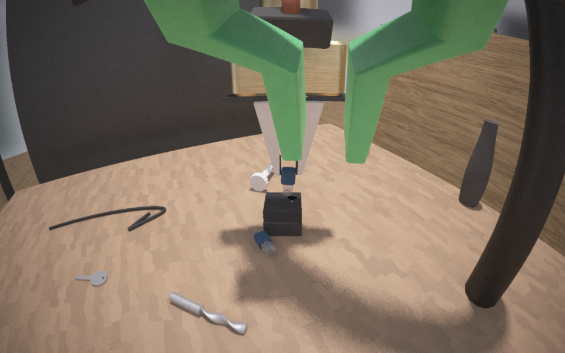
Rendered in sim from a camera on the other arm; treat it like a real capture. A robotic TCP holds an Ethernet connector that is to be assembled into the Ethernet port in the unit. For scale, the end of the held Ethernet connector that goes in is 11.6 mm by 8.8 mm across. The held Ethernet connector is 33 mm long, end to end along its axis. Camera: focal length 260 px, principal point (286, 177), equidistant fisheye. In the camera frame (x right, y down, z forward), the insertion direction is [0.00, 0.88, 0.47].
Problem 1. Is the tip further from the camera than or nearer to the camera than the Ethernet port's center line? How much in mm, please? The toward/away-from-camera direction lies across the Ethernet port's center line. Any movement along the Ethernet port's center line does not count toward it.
Can't tell exactly from this view: probably between 13.0 mm nearer and 3.0 mm nearer. I'd look again from closer, or from another side.
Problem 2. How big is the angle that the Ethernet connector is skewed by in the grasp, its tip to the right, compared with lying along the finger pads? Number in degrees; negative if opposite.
-4
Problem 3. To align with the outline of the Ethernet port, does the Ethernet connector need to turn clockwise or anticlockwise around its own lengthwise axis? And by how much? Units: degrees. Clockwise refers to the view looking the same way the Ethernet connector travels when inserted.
Can't tell exactly from this view: somewhere between 24 degrees clockwise and 22 degrees anticlockwise. A closer look or another angle would help.
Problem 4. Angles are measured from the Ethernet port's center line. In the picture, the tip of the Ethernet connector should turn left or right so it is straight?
right
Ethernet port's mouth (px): (292, 197)
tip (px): (286, 193)
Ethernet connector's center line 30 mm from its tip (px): (288, 171)
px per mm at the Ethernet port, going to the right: 0.8
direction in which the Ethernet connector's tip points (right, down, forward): [-0.06, 0.86, 0.50]
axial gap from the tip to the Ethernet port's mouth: 9.1 mm
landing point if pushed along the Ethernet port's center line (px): (286, 199)
